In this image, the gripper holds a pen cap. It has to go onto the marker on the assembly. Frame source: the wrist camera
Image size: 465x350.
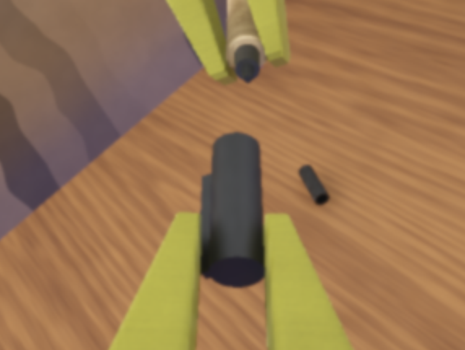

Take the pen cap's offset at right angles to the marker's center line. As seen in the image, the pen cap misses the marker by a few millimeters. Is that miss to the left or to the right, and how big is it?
To the left, 3.2 mm

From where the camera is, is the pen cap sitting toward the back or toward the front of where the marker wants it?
back

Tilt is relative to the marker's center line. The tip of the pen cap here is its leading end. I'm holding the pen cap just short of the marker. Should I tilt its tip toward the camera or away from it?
Away from the camera.

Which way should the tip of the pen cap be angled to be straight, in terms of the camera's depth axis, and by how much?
Away from the camera, 16°
